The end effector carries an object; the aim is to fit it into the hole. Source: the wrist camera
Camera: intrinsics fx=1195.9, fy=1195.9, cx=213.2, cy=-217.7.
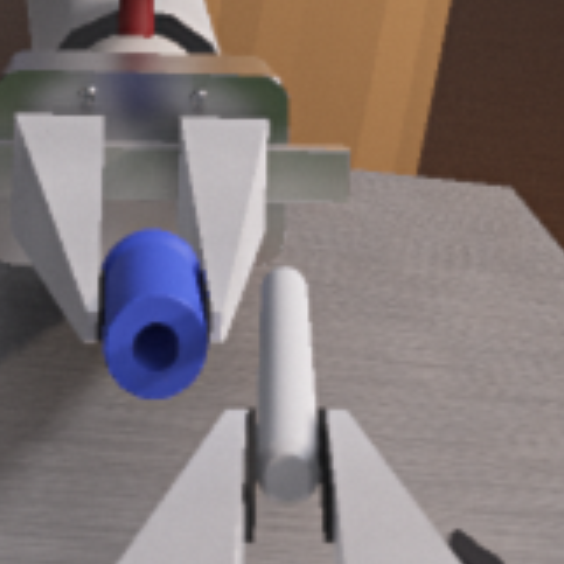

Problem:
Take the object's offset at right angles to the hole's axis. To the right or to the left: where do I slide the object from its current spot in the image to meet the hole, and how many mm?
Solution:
To the left, 26.6 mm
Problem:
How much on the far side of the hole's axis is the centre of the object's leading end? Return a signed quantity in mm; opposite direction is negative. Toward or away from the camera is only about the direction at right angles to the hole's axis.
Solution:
-4.7
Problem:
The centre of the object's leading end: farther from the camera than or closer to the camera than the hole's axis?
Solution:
Closer
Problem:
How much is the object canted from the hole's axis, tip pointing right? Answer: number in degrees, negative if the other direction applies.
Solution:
+8
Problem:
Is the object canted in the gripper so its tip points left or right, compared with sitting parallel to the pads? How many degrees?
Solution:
0°
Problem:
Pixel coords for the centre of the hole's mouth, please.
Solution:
(156, 347)
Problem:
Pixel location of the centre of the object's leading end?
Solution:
(283, 288)
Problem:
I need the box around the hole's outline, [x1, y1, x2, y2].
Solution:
[132, 322, 180, 371]
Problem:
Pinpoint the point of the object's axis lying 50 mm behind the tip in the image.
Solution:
(286, 406)
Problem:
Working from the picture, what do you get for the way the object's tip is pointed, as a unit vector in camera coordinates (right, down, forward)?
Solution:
[0.05, 0.06, 1.00]
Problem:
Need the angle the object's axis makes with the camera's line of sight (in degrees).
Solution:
20°
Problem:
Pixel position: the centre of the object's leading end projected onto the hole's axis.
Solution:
(156, 349)
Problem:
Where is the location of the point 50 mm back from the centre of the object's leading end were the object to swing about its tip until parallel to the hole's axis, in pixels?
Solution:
(330, 404)
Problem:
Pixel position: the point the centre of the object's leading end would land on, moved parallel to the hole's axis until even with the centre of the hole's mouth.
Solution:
(282, 285)
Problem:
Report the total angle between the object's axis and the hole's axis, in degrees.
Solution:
8°
